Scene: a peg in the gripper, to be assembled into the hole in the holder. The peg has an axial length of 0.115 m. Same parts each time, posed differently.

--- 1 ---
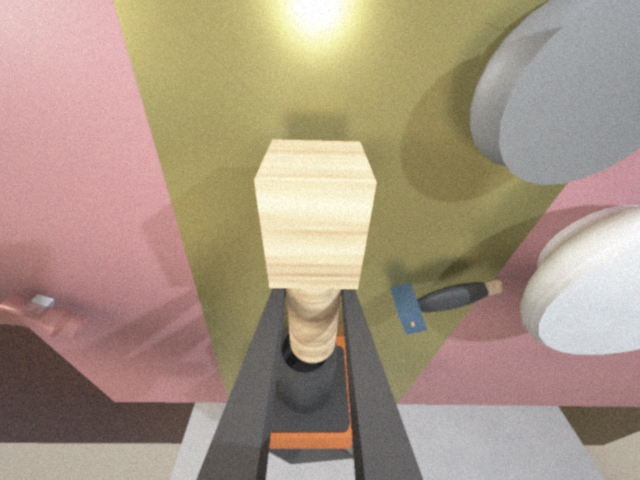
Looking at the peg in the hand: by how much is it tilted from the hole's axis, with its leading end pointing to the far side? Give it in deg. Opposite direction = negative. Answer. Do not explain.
0

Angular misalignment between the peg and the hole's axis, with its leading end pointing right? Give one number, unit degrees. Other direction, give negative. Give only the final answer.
0
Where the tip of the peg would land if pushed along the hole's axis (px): [312, 348]

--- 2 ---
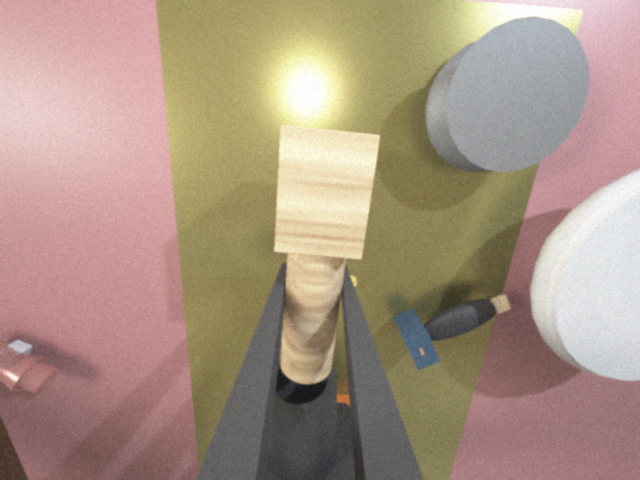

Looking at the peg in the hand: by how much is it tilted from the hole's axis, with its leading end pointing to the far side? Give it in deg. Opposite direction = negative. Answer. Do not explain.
1

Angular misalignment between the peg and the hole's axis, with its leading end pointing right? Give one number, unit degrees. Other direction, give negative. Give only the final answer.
-7
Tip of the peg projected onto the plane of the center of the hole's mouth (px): [306, 379]

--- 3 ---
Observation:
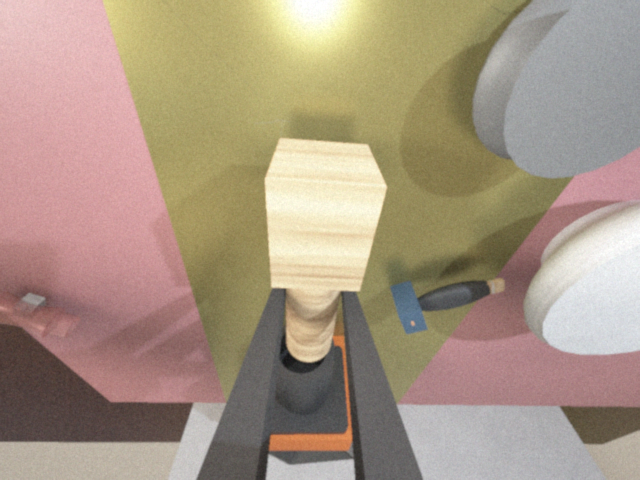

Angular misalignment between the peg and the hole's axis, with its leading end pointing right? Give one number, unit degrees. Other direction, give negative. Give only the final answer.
-3
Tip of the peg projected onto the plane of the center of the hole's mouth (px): [308, 344]

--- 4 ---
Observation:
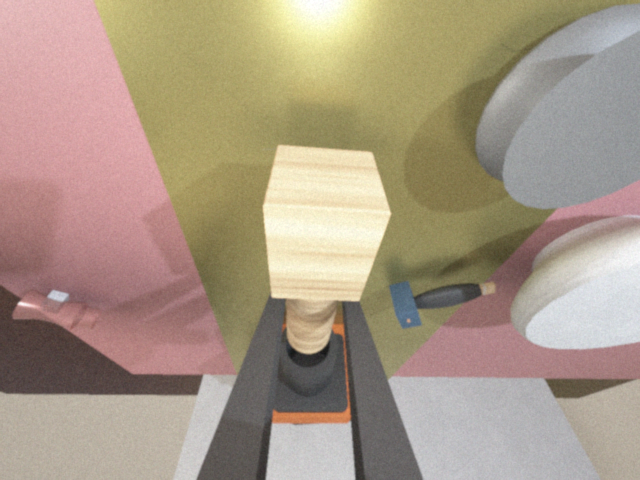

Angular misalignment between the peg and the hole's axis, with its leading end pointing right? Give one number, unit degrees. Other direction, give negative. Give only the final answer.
-3
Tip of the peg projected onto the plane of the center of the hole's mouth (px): [308, 343]
